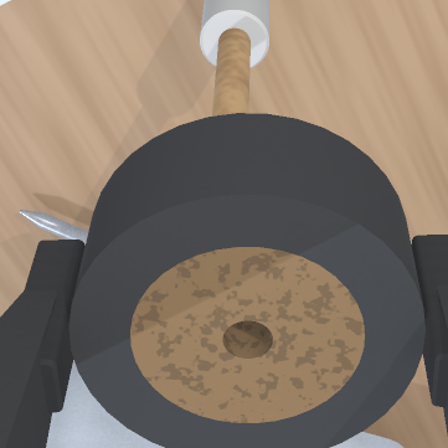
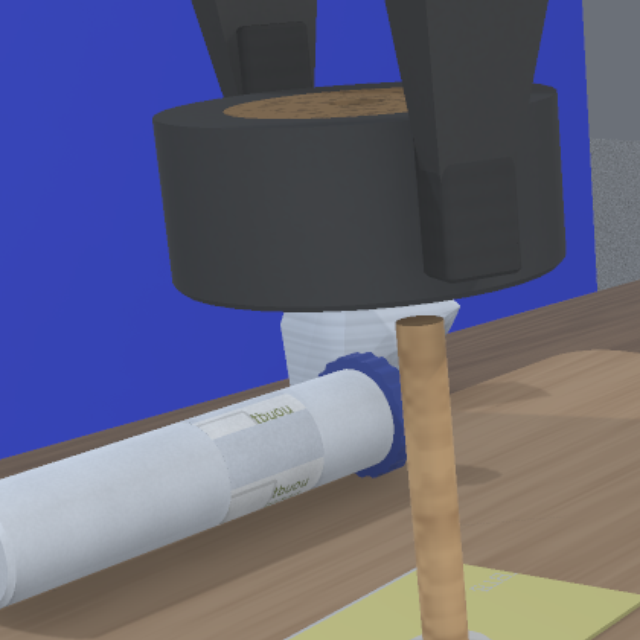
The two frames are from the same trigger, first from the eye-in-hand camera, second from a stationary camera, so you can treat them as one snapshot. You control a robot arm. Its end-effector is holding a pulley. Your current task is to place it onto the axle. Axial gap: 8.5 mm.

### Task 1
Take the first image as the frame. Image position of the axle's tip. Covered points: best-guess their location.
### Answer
(227, 175)
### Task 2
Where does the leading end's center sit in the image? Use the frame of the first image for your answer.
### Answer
(249, 246)
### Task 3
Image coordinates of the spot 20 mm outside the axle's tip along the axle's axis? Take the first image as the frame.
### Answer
(222, 253)
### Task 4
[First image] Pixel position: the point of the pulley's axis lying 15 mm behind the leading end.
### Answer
(248, 310)
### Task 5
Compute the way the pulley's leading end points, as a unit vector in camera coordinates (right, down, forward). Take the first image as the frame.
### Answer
[-0.02, -0.50, 0.87]
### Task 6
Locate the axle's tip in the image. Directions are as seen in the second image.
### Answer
(419, 320)
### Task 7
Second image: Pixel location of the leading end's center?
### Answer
(372, 269)
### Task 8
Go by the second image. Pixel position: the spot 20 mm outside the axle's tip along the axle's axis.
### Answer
(406, 169)
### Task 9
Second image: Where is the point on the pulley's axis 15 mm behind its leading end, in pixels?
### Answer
(361, 151)
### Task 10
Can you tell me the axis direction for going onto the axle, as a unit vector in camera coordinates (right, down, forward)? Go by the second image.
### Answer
[0.05, 0.95, 0.29]
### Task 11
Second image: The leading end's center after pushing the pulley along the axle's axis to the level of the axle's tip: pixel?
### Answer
(377, 334)
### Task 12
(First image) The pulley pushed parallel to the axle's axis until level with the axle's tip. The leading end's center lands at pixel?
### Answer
(250, 213)
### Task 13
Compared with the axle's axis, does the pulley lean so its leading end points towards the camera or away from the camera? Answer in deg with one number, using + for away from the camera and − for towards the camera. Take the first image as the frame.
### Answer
0
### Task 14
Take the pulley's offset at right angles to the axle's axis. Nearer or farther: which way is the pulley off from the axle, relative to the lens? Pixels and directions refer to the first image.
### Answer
Farther
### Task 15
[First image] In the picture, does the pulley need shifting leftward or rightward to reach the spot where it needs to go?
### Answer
It needs shifting leftward.
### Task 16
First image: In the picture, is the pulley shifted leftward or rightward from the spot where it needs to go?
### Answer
It's shifted rightward.
